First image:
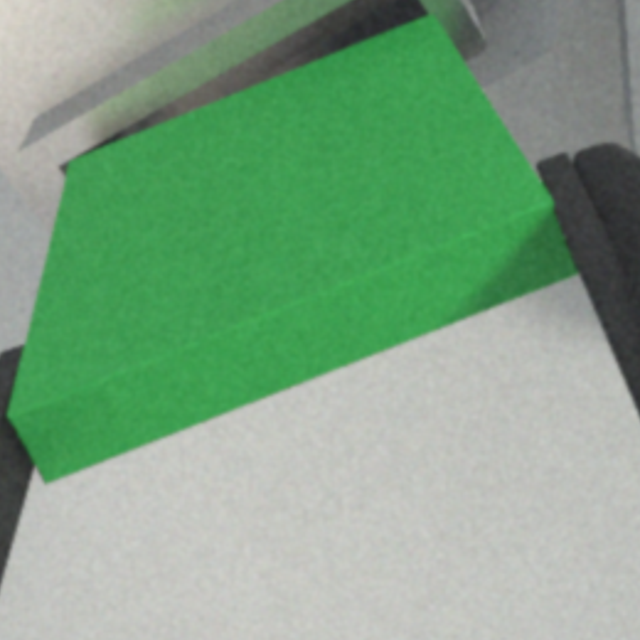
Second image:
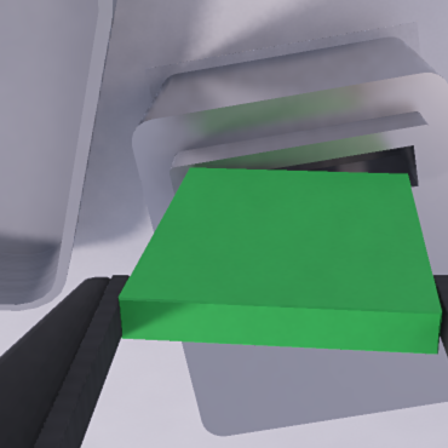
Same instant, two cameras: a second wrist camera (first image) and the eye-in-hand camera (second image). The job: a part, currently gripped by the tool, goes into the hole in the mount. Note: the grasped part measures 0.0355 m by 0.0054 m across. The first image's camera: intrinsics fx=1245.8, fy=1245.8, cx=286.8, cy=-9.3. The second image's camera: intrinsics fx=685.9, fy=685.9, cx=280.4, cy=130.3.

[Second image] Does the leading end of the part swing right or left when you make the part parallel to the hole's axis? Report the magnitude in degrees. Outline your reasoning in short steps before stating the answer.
Leading end at (297, 185)
30 mm back along its center line: (283, 282)
If it were straight, that would be at (308, 278)
The difference has a component of 25.2 px left
At about 8.14 px/mm, that's 25.2 / 8.14 = 3.1 mm
Its rear end leans asin(3.1 / 30) = 6° that way, so its leading end points right
Answer: Left, 6 degrees

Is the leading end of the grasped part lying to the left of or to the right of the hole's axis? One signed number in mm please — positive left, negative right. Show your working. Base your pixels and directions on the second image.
Leading end at (297, 185), hole at (305, 184)
Gap along the axis ≈ 2.0 mm
Pushed straight in, it lands at (297, 181)
Its miss has a component of 7.8 px left
Scale that way ≈ 5.98 px/mm
Offset = 7.8 / 5.98 = 1.3 mm
Answer: 1.3

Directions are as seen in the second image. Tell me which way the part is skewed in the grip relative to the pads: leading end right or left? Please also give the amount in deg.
Right, 5 degrees

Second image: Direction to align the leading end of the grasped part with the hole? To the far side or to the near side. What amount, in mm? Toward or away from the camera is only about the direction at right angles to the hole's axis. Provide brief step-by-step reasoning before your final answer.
The second image: leading end at (297, 185), hole at (305, 184)
The first image: leading end at (261, 112), hole at (246, 103)
Let g be the gap along the axis, d the offset away from the second image's camera, and s the offset to the right in the second image
s ≈ -1.3 mm
In the second image it looks 0.0 mm out along the axis: 0.38 g + 0.92 d + 0.01 s = 0.0
In the first image it looks 0.7 mm out along the axis: 0.41 g - 0.74 d + 0.54 s = 0.7
Solving: g = 2.0 mm, d = -0.8 mm
Answer: Far side, 0.8 mm

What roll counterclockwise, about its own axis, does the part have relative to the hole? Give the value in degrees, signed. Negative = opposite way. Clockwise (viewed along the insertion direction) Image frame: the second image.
-10

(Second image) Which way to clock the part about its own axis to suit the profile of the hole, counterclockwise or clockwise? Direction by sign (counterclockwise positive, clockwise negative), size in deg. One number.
10
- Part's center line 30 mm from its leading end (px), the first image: (283, 272)
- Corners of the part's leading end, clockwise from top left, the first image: (69, 159), (432, 12), (453, 65), (94, 209)
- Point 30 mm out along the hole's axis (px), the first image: (225, 278)
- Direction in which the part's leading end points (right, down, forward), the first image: [-0.07, -0.27, 0.96]
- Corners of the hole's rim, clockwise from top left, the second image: (190, 182), (413, 145), (418, 186), (200, 222)
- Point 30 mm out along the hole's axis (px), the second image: (318, 274)
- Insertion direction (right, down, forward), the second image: [-0.02, -0.30, 0.95]
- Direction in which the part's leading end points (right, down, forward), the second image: [0.08, -0.32, 0.94]
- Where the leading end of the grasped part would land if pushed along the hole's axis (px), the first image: (262, 103)

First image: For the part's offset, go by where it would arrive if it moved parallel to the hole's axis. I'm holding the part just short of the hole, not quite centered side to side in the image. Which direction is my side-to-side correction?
Leftward.

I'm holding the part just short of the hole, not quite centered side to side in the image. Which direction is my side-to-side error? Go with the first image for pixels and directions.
Rightward.

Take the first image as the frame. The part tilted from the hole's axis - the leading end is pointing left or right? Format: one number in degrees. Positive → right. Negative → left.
-5
